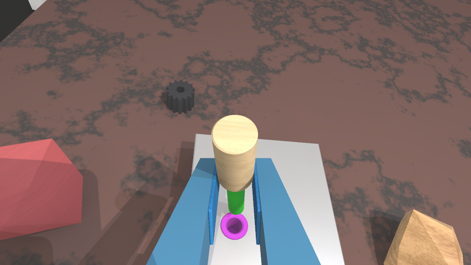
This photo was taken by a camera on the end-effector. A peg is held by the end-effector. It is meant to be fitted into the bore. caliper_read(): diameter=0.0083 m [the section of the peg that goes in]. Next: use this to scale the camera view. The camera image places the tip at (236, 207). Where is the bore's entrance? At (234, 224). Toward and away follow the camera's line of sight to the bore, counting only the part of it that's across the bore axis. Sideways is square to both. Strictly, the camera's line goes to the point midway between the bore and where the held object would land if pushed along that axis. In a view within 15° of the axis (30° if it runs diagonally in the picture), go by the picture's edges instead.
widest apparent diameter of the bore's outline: 16 px
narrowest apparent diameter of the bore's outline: 15 px
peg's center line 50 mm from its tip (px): (235, 167)
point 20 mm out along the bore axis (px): (240, 210)
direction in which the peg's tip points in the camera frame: [0.00, 0.54, 0.84]
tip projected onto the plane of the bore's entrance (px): (233, 213)
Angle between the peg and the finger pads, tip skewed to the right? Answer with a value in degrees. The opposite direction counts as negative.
0
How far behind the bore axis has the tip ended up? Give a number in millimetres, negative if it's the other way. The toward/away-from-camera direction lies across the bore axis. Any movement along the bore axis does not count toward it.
6
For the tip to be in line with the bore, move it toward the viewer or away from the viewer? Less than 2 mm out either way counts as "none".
toward
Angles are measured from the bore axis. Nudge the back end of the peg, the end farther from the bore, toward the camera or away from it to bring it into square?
Away from it
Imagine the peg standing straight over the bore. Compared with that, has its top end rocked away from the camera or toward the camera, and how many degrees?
Toward the camera, 8 degrees.
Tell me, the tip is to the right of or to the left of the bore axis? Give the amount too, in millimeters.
left, 3 mm
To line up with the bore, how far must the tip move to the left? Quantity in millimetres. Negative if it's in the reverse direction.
-3
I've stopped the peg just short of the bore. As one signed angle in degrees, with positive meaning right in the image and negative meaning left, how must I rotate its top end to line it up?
6°
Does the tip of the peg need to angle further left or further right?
Further left
